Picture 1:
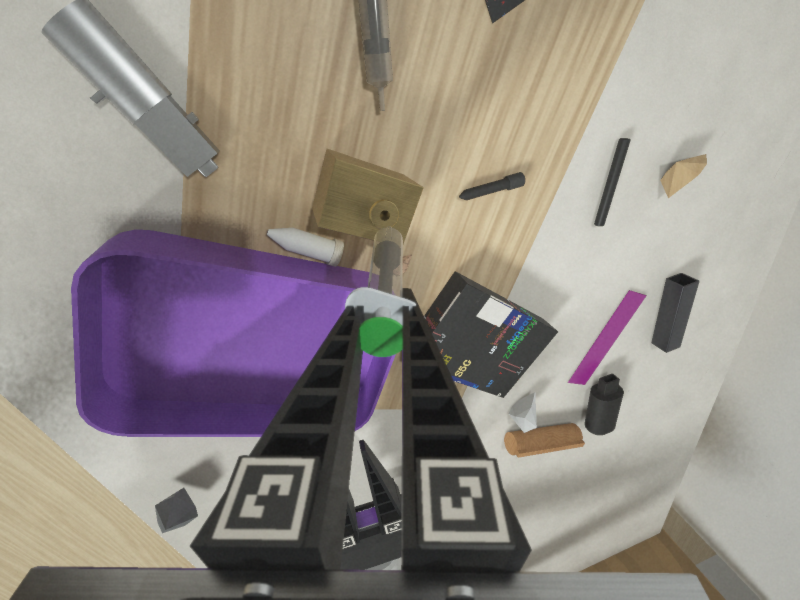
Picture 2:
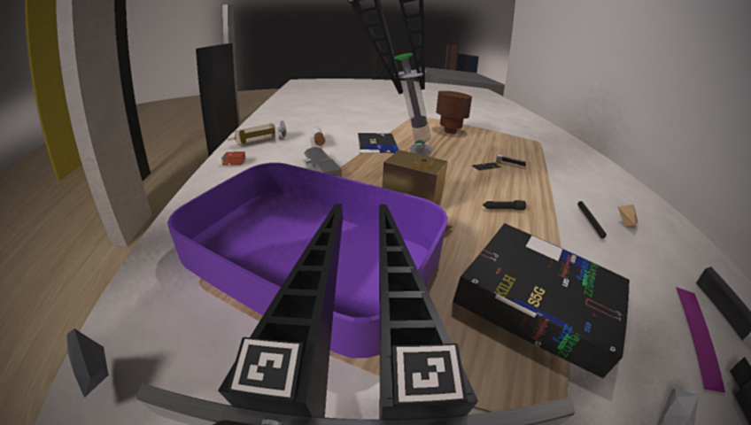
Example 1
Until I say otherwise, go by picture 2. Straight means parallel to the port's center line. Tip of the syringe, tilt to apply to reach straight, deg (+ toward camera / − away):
8.0°
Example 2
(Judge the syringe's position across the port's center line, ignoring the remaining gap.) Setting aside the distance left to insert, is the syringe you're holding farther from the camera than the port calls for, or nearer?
Nearer
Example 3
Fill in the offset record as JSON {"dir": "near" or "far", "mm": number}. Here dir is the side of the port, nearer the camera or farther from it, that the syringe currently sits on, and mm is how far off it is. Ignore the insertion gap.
{"dir": "near", "mm": 4}
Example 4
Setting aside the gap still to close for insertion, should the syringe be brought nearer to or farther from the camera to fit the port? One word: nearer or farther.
farther
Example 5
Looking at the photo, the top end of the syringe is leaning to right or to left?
left
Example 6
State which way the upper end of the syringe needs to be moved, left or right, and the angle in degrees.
Right, 16.3 degrees
